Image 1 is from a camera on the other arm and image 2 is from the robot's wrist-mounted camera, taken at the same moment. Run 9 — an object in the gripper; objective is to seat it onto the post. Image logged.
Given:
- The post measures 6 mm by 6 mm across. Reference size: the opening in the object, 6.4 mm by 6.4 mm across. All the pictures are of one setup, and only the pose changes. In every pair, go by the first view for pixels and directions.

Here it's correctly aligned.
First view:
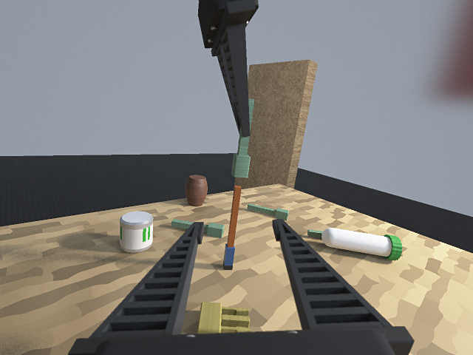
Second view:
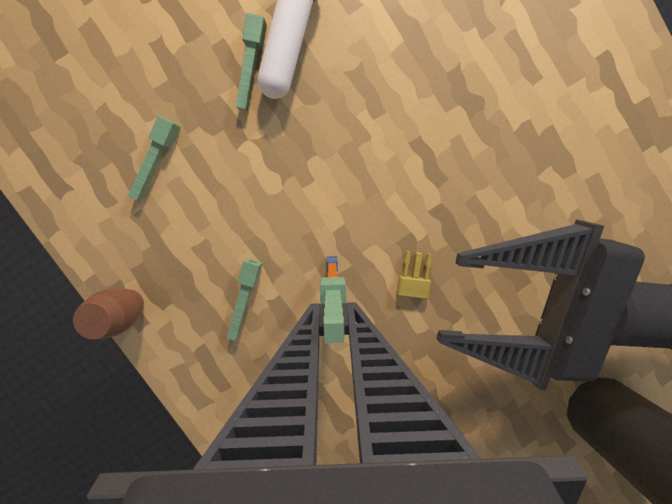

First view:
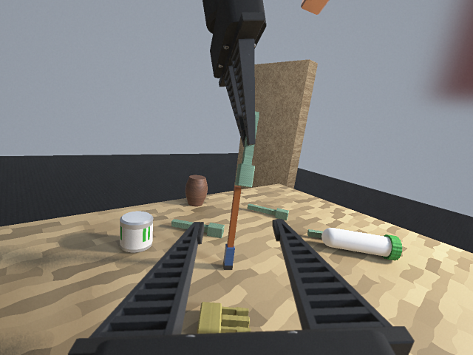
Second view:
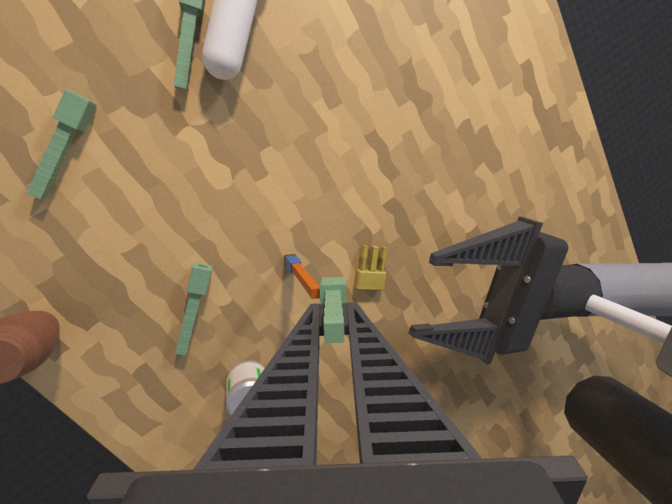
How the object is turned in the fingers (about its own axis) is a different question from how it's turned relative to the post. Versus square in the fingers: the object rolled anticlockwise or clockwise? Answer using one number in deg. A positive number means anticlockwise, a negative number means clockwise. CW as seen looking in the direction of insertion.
0

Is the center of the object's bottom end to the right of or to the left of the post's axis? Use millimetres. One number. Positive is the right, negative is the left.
5

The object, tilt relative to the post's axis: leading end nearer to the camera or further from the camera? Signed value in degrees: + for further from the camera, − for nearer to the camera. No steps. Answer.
-17
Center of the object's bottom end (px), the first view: (243, 186)

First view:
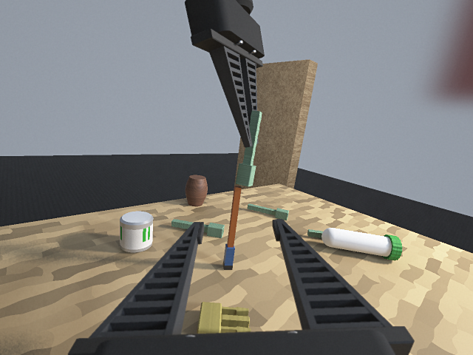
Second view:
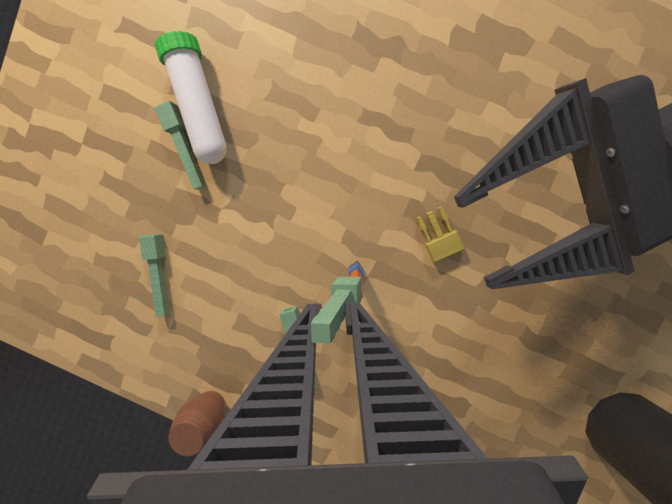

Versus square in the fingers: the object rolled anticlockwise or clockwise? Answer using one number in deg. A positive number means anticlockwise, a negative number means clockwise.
0

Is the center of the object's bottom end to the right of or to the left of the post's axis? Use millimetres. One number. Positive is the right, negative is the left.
6

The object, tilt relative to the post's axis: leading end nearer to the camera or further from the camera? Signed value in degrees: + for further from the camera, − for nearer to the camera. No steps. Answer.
-8
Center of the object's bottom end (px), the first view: (244, 184)

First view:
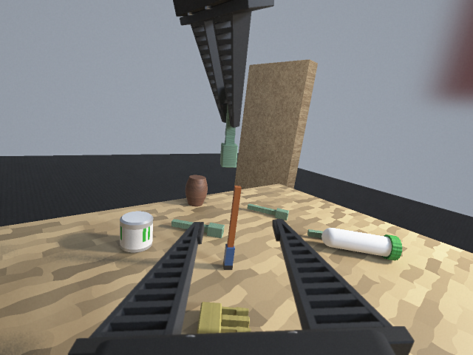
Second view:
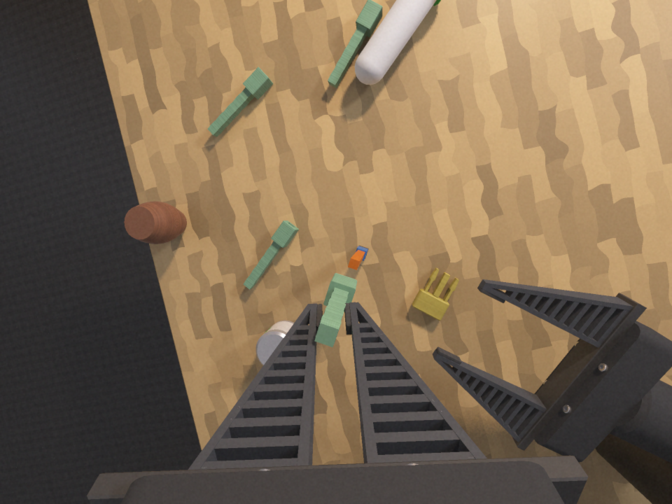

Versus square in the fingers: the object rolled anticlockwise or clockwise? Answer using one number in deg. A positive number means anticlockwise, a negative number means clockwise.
-19

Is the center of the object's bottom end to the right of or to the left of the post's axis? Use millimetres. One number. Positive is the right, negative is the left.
-12

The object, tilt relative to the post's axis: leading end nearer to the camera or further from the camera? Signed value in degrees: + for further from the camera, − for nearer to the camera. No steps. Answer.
3
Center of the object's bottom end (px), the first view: (228, 165)
